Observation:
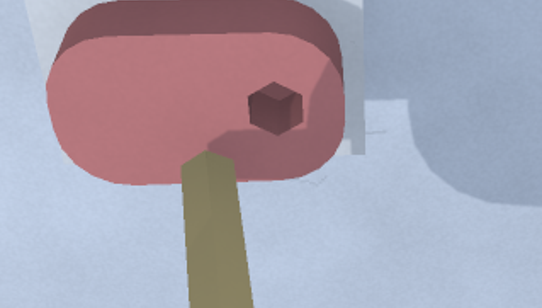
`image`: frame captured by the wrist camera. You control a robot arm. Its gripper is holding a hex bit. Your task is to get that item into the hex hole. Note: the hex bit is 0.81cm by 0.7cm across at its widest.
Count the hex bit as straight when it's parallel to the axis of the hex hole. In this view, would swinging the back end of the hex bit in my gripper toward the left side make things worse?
No
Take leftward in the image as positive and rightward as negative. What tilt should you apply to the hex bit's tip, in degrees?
-7°
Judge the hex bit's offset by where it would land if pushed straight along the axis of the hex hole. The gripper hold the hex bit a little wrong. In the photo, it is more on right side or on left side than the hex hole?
Left side
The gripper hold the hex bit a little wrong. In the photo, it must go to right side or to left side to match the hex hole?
Right side
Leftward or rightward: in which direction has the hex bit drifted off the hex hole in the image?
Leftward
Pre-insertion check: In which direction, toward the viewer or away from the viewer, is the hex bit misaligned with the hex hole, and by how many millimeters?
Away from the viewer, 8 mm
